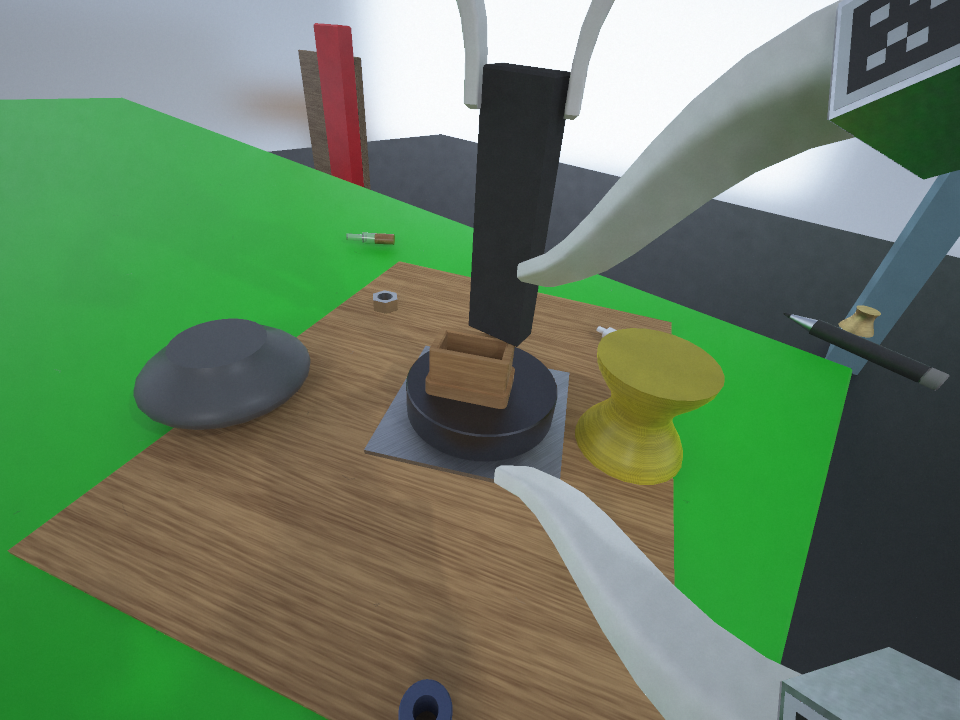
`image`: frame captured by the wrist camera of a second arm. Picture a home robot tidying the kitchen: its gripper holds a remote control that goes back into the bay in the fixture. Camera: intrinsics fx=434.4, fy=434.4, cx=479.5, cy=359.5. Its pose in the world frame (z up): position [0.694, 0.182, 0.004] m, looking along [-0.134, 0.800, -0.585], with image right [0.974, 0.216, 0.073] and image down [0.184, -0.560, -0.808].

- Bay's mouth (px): (473,344)
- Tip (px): (499,331)
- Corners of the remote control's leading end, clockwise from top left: (471,326), (483,317), (527,335), (516,346)
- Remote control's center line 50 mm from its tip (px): (508,248)
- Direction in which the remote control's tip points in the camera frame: [-0.06, 0.77, 0.63]
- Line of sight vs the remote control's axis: 54.8°
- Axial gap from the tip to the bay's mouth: 0.8 mm
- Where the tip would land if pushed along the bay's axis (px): (499,332)
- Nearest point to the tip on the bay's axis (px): (473,343)
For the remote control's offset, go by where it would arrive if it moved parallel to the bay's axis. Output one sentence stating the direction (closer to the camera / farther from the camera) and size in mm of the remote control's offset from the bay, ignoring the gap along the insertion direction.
The remote control is 14.6 mm farther from the camera.
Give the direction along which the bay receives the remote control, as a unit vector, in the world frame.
[0.00, 0.00, -1.00]
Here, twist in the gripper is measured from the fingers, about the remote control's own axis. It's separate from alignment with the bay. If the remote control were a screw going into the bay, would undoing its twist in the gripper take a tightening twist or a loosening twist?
It would take a loosening twist of 21.6 degrees.
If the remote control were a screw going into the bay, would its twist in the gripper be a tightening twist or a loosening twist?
It would be a tightening twist of 21.6 degrees.
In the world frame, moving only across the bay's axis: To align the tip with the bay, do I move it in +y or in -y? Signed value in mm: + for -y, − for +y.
16.4
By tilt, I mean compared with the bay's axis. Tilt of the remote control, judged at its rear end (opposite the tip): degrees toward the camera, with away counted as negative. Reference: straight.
3.3°
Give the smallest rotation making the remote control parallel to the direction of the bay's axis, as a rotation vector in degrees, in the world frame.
[-3, 0, 0]
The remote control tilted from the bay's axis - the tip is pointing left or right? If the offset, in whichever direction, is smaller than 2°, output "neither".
neither
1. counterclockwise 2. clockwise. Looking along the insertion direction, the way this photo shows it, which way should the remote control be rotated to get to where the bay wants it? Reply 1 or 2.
1
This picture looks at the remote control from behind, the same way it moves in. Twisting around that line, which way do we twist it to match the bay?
Counterclockwise.
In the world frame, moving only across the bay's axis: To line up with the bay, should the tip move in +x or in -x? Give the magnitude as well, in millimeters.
-x, 11.0 mm
